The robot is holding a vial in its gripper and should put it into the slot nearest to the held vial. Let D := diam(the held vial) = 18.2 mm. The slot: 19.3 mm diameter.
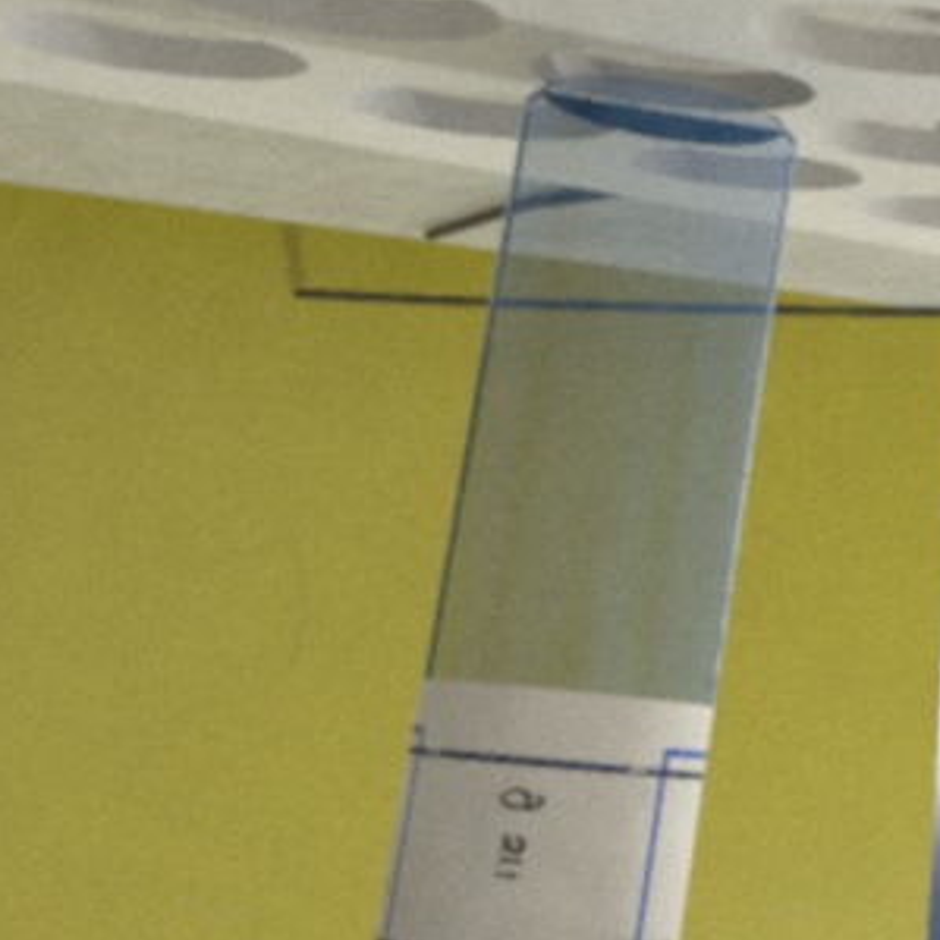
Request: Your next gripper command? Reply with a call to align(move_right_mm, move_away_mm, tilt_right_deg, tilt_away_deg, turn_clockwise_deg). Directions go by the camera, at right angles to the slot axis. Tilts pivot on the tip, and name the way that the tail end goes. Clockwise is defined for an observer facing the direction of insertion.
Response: align(0.4, 0.1, 4, 4, 0)
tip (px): (665, 111)
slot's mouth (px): (673, 82)
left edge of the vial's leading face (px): (541, 91)
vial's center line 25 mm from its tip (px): (606, 468)
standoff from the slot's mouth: 2 mm
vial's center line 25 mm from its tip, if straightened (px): (633, 472)
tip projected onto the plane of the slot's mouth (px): (667, 81)
